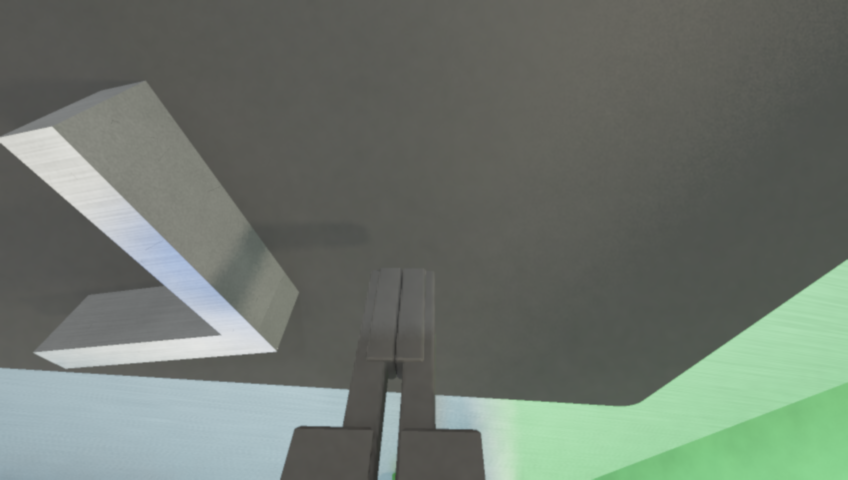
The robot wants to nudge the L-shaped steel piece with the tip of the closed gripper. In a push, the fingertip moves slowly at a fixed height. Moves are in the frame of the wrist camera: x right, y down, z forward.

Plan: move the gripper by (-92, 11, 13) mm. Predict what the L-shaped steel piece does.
It slides along with almost no turn.
